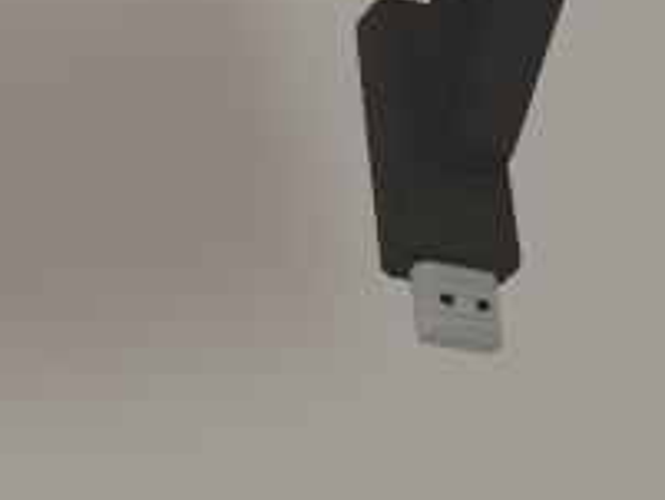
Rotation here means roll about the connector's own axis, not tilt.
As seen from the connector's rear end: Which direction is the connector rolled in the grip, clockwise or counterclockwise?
counterclockwise
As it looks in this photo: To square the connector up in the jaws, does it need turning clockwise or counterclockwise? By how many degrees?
17° counterclockwise
